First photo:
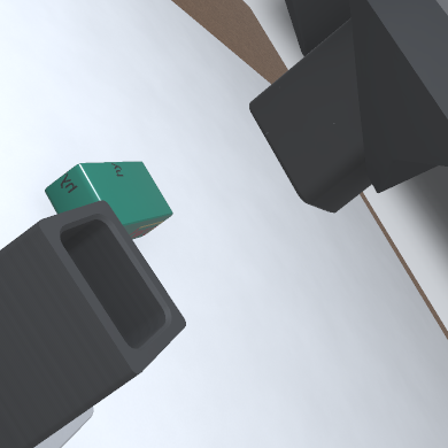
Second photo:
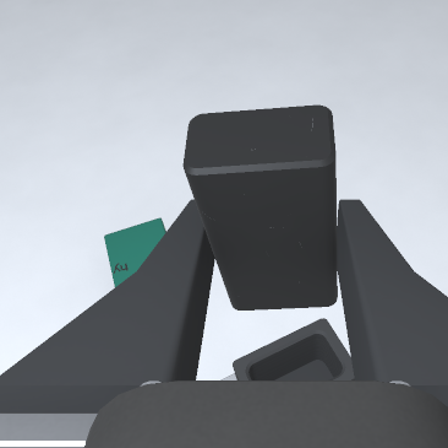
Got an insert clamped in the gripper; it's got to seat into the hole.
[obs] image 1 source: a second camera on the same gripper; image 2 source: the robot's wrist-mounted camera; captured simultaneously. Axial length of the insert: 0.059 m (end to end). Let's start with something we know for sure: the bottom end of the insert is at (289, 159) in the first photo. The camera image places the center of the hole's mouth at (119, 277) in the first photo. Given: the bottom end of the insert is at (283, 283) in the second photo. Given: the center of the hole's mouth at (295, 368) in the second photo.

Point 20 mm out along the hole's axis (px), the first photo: (185, 229)
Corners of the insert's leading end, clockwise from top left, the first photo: (246, 105), (279, 125), (332, 213), (301, 201)
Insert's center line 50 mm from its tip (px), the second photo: (263, 166)
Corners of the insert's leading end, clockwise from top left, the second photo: (236, 263), (331, 258), (334, 305), (234, 309)
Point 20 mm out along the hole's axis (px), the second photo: (293, 342)
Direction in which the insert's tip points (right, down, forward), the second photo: [0.10, 0.58, 0.81]
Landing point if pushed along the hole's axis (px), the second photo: (291, 356)
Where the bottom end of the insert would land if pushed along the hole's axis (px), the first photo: (131, 273)

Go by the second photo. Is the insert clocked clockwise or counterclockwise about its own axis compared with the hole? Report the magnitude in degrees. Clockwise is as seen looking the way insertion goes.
Clockwise, 27°

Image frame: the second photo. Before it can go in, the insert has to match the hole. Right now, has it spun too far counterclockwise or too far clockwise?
clockwise

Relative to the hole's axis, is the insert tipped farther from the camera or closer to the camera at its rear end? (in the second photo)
Closer

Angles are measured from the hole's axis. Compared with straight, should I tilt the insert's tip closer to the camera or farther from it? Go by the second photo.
Closer to the camera.

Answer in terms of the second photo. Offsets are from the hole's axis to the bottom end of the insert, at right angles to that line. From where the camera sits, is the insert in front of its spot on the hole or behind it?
behind

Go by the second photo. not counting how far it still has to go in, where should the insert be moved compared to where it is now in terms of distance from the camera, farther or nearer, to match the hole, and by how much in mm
nearer, 4.5 mm

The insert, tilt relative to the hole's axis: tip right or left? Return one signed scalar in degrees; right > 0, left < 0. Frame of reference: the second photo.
2

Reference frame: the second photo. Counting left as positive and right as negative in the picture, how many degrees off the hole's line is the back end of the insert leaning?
2°
